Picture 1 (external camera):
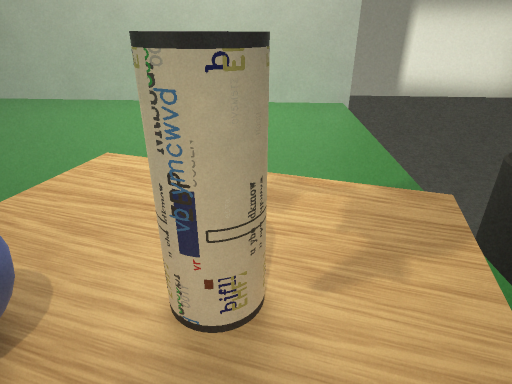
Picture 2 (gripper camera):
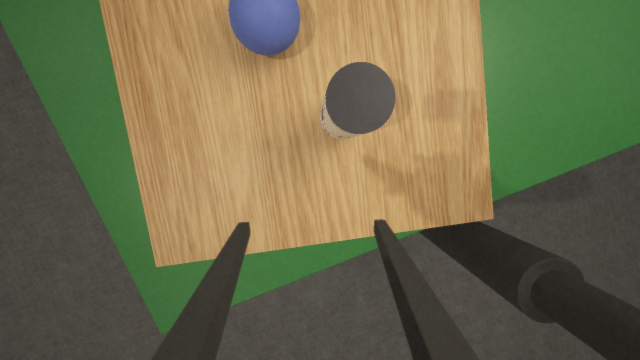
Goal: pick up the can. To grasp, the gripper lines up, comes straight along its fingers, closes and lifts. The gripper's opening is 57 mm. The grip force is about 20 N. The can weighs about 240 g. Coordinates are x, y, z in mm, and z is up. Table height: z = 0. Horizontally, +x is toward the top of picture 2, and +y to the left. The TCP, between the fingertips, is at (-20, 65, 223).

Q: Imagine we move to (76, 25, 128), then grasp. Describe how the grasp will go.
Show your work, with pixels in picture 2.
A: Open fingertips: (326, 69) and (400, 68)
Their height above the table: 128 mm
Way in: clear.
The fingers overlap it by 7 mm from their tips.
They meet a corner or a slope.
That's too steep for friction to hold.
Answer: It slips out as the fingers close.

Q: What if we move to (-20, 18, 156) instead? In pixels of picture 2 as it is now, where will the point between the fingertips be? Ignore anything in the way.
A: (378, 199)

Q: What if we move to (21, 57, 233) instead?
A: (332, 133)
